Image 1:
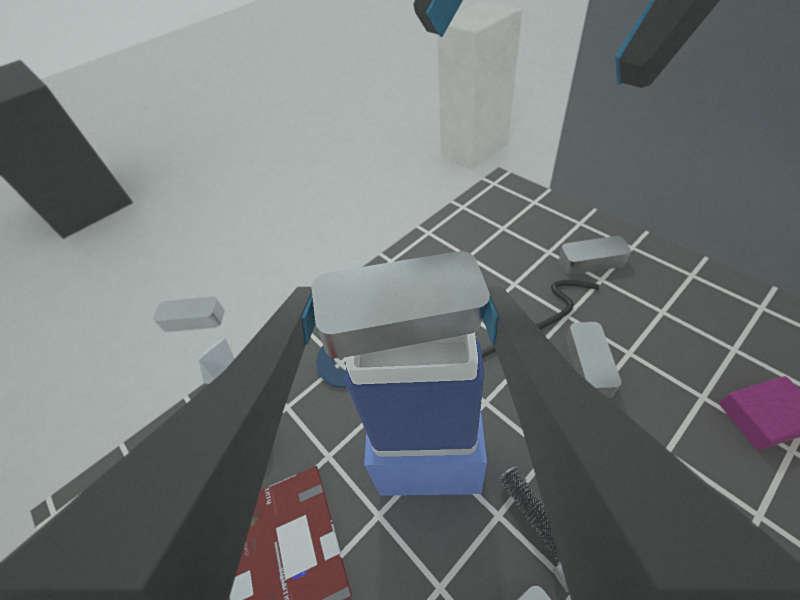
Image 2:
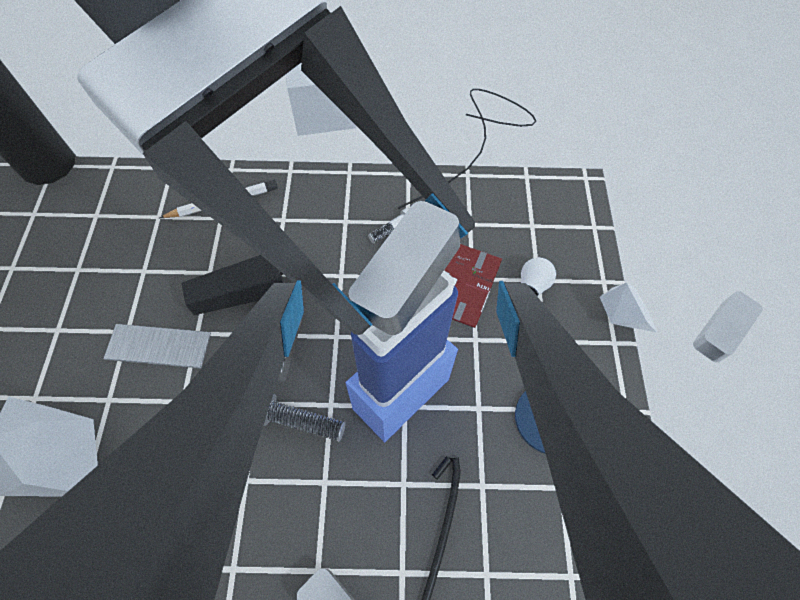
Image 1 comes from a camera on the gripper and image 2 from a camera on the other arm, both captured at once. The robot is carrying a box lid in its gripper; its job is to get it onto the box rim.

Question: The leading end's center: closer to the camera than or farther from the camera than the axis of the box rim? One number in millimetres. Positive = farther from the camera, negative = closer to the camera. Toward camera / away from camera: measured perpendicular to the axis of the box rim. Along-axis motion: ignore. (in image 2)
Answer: +2.2

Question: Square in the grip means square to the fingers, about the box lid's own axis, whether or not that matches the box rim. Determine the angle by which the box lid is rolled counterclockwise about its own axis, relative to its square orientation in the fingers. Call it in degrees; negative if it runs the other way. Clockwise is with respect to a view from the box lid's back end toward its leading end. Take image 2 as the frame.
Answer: +12

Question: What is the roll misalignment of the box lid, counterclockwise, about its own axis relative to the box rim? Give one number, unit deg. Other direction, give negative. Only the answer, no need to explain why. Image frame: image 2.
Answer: +12

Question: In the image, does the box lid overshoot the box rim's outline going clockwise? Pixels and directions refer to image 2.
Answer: No.

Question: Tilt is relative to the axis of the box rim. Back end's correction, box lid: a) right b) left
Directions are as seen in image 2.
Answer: a

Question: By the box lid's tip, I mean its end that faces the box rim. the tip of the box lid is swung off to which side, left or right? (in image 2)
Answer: right

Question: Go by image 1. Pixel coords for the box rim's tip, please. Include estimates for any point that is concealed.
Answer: (410, 347)

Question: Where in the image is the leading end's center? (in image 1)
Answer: (399, 317)

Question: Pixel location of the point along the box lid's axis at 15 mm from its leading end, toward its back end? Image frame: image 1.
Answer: (399, 296)

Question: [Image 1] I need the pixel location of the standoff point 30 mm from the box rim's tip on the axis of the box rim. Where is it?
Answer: (404, 304)

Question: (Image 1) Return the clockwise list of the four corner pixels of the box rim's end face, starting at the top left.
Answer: (349, 330), (473, 324), (478, 365), (345, 370)

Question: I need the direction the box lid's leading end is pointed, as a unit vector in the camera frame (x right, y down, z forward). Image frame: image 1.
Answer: [0.00, 0.54, 0.84]

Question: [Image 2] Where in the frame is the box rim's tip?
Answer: (405, 301)

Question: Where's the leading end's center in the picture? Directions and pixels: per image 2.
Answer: (409, 277)

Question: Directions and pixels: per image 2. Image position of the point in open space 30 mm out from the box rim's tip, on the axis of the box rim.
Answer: (407, 273)

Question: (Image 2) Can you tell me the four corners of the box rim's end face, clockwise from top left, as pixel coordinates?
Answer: (352, 322), (429, 257), (456, 281), (380, 350)

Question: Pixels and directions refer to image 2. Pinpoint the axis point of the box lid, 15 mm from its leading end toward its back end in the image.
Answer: (405, 261)

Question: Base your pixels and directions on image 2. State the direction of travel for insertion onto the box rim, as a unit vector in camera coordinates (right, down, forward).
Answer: [-0.01, 0.45, 0.89]

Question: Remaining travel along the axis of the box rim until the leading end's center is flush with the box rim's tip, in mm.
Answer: 22.6 mm

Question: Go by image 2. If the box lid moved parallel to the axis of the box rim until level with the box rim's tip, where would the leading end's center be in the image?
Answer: (408, 298)

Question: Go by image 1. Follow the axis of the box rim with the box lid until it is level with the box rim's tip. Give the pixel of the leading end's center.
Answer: (405, 348)

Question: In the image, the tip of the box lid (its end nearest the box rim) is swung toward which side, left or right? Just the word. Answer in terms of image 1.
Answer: left

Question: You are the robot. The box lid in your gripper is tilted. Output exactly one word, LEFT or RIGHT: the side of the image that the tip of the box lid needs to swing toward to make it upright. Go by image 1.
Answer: RIGHT
